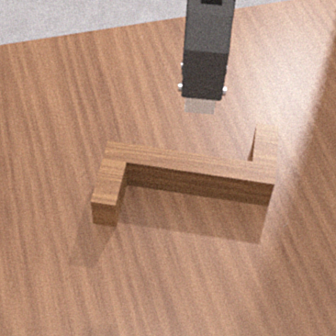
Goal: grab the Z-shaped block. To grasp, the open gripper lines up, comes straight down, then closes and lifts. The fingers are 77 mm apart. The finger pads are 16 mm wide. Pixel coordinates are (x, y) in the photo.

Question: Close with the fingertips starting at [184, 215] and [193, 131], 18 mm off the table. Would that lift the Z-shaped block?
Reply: Yes.
